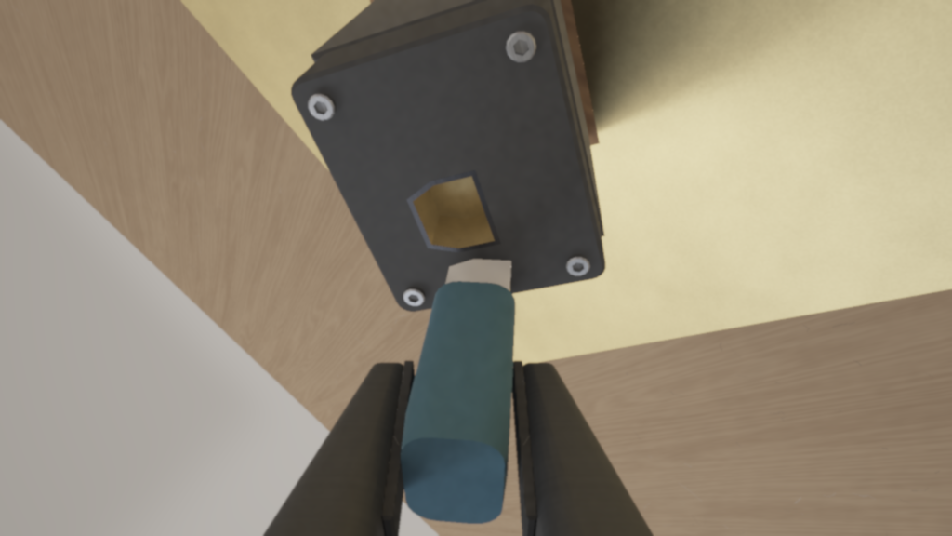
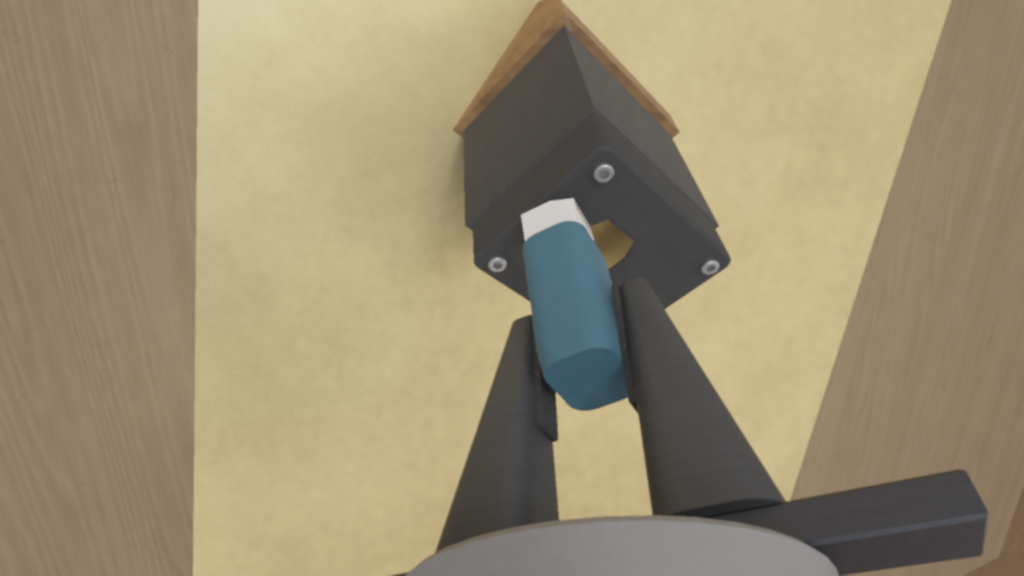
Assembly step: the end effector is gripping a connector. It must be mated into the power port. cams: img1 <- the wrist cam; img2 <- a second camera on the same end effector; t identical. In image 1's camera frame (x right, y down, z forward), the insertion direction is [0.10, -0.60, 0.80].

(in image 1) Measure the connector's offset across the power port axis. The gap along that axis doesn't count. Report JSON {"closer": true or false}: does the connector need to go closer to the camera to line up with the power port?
{"closer": true}

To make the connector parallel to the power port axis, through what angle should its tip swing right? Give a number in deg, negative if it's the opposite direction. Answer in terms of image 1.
0

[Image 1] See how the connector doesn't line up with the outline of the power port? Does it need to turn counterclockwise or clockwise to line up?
counterclockwise

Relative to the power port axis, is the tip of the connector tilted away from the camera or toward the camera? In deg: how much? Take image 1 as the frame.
3° away
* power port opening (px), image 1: [452, 216]
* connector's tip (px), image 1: [479, 287]
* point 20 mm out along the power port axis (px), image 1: [437, 277]
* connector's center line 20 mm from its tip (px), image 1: [471, 352]
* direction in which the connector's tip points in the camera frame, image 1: [0.09, -0.56, 0.83]
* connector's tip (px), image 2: [558, 223]
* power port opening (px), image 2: [601, 246]
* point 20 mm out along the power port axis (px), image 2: [616, 298]
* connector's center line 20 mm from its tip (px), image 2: [570, 280]
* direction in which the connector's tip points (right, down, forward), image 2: [-0.08, -0.71, 0.70]
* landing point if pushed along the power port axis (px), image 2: [556, 215]
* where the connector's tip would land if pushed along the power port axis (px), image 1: [481, 278]

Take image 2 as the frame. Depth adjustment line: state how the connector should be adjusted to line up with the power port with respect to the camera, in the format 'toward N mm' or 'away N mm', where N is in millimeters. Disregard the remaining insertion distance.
away 13 mm

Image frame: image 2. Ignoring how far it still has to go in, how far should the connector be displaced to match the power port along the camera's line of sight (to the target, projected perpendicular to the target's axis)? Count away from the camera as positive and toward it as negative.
+13 mm
